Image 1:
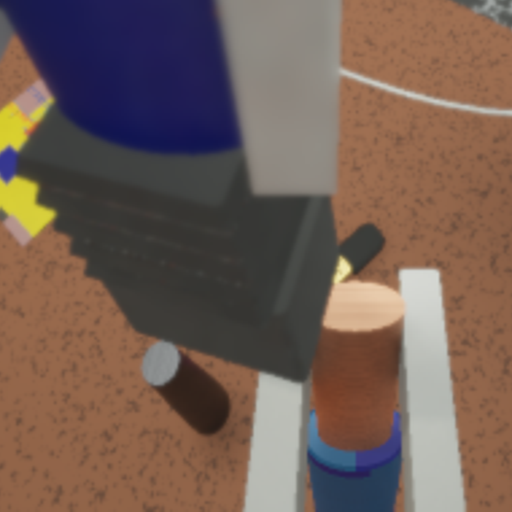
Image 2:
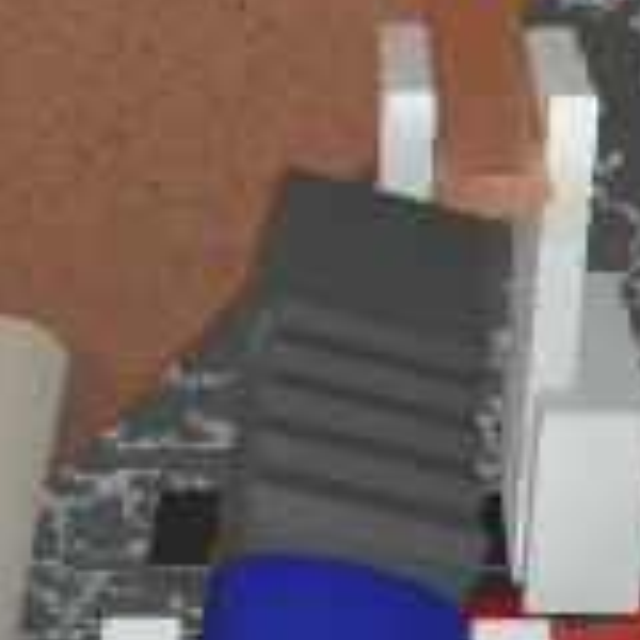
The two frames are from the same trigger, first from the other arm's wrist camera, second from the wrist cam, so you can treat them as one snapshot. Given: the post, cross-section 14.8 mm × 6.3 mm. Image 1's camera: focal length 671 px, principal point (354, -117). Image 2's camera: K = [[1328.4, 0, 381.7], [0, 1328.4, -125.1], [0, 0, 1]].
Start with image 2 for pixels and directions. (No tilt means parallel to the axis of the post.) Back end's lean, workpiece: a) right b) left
b
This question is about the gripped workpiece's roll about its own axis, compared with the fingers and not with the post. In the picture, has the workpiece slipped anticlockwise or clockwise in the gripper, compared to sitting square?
clockwise
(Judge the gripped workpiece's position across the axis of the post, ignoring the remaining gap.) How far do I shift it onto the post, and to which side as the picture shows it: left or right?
16 mm to the right
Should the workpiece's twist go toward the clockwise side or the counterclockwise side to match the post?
counterclockwise
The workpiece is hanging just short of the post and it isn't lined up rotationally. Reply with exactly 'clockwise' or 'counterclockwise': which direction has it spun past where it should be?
clockwise
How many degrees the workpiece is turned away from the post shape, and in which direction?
15° clockwise
